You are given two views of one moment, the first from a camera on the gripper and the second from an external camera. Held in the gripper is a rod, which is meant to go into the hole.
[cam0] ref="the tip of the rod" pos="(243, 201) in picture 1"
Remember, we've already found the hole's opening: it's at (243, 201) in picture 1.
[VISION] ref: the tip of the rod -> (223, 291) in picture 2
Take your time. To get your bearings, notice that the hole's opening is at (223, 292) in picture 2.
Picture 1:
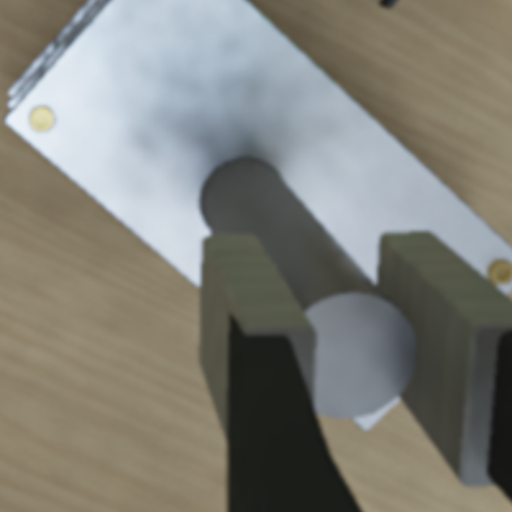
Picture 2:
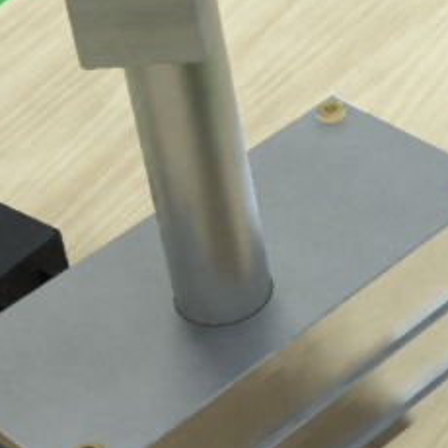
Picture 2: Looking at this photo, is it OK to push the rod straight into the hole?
Yes. It's lined up and straight, so guide it straight in.
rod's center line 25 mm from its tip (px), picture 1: (266, 235)
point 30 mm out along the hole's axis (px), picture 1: (271, 243)
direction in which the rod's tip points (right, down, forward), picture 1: [-0.01, -0.25, 0.97]
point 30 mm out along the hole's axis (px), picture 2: (197, 164)
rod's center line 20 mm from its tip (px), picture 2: (206, 207)
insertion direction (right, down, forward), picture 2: [0.10, 0.85, 0.52]
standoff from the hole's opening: 0.2 mm
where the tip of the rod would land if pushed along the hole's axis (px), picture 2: (223, 292)
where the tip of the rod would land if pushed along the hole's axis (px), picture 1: (243, 201)
